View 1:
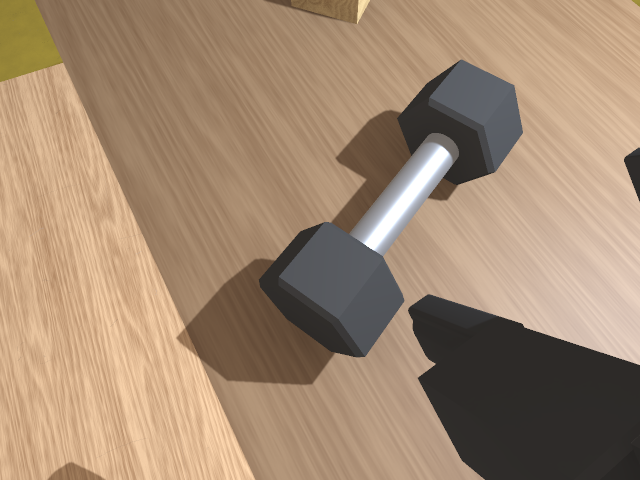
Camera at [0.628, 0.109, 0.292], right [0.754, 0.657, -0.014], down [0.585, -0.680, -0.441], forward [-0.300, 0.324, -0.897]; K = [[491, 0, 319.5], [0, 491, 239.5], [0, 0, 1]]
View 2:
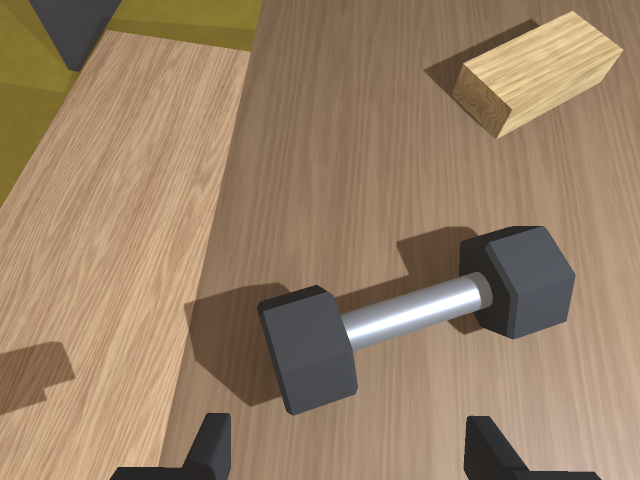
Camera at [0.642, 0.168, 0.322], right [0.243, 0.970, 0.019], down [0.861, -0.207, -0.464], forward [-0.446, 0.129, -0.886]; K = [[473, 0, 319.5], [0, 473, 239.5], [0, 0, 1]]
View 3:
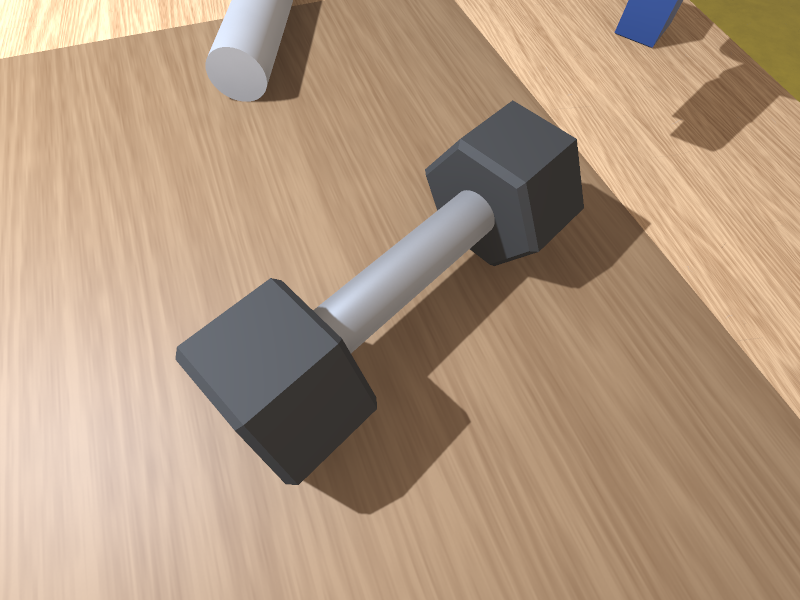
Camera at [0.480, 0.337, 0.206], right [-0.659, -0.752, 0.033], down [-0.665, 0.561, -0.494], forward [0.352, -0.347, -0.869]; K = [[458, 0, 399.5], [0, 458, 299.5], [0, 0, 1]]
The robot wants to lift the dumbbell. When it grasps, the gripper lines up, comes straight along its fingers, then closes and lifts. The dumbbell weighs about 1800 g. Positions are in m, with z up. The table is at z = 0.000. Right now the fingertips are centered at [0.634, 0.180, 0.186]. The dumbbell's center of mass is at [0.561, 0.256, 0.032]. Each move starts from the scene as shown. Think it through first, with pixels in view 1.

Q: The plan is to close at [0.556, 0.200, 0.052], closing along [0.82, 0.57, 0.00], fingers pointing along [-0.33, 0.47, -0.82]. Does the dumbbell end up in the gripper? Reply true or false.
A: Open fingertips: [280, 238] and [394, 249]
Their height above the table: 0.052 m
Way in: clear.
The fingers overlap it by 0.018 m from their tips.
They meet a corner or a slope.
That's too steep for friction to hold.
Answer: false

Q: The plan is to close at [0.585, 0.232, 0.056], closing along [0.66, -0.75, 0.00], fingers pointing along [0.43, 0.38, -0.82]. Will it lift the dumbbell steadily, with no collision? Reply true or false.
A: Open fingertips: [420, 285] and [410, 183]
Their height above the table: 0.056 m
Way in: clear.
Between the pads: nothing. They close 0.006 m to the side of it.
Answer: false
